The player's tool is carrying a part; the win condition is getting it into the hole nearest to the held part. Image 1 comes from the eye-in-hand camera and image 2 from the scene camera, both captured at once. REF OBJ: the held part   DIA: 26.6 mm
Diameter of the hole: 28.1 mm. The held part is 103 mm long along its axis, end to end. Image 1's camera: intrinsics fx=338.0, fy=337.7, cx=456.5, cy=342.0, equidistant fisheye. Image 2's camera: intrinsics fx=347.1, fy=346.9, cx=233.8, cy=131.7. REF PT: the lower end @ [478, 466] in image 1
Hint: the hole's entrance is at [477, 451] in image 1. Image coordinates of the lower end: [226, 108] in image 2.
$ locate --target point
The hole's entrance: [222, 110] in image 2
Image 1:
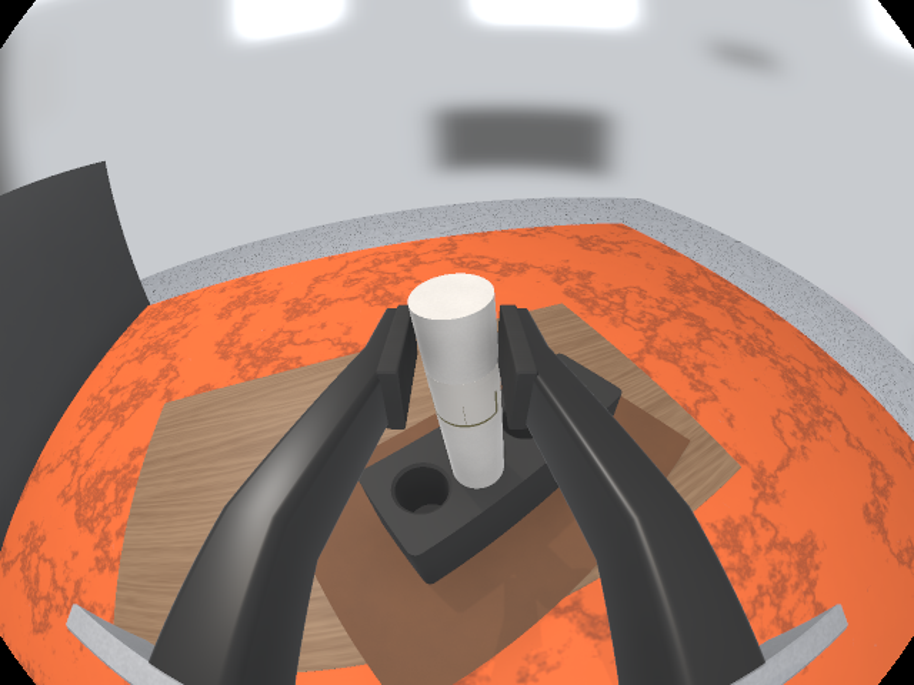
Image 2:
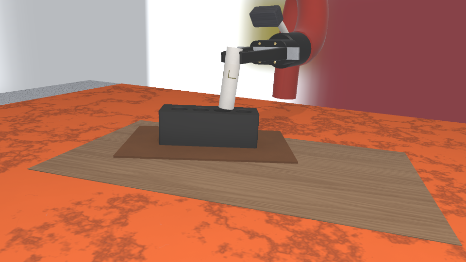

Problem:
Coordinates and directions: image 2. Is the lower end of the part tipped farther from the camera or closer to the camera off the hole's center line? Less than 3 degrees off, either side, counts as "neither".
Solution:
neither

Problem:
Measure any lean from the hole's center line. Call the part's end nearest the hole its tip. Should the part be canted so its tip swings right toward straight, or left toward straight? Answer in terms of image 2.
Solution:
Right

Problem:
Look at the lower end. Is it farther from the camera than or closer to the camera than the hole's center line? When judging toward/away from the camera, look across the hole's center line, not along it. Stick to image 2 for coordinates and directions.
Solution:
Farther

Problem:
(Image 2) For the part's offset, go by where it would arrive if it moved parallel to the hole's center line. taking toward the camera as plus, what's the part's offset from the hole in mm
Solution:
-9 mm
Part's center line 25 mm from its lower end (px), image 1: [474, 440]
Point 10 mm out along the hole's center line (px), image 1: [477, 440]
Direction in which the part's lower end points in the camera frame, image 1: [0.13, 0.77, 0.63]
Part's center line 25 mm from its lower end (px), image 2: [228, 94]
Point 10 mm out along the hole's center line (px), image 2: [222, 104]
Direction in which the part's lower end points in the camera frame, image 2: [-0.15, 0.95, 0.26]
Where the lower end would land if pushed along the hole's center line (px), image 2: [226, 109]
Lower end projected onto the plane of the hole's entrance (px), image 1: [478, 468]

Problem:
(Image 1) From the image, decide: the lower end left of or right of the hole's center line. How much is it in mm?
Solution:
0 mm
